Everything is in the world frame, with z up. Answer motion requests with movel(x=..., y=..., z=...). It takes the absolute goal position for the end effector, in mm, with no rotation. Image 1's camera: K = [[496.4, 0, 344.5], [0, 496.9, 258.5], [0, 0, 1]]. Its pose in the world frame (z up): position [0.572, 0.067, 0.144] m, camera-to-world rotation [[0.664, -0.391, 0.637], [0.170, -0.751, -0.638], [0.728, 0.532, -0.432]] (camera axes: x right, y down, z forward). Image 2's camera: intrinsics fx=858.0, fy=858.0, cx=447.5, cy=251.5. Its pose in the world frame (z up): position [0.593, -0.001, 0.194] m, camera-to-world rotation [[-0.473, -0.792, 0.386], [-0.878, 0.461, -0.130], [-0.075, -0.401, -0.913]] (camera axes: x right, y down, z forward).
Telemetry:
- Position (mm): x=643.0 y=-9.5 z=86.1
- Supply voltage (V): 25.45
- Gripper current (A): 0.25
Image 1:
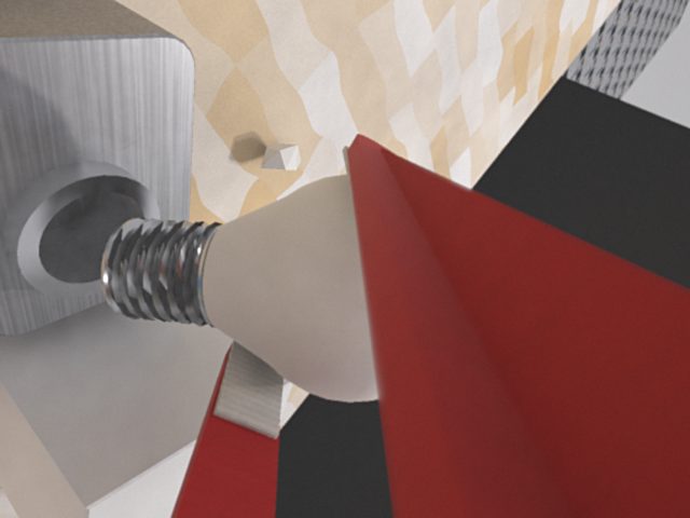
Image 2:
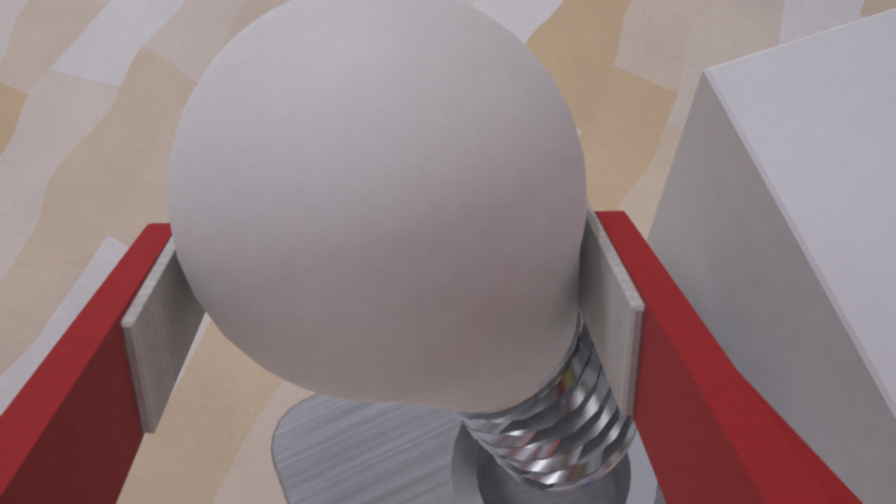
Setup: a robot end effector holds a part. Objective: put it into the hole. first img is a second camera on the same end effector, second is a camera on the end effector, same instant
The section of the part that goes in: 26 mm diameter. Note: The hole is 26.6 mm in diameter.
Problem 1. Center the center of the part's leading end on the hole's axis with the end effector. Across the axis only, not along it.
movel(x=639.2, y=-4.3, z=86.1)
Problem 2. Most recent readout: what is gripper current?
0.25 A
